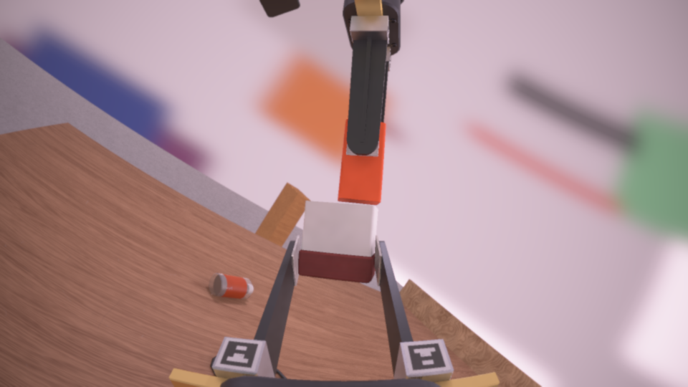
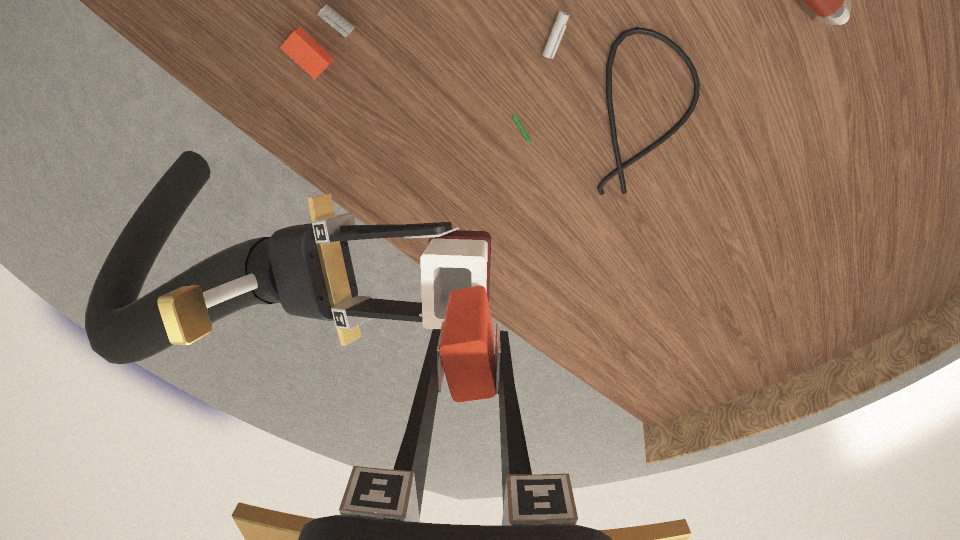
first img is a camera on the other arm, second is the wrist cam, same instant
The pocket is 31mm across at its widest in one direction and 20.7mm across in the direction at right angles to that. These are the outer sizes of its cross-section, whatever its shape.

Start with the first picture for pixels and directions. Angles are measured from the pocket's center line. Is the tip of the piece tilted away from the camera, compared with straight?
No
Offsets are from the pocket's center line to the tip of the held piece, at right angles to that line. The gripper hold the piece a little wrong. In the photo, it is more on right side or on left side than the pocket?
Right side
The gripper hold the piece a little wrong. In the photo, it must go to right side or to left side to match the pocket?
Left side
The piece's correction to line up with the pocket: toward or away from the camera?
Toward
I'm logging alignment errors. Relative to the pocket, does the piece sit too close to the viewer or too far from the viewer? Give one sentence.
It sits too far from the viewer.
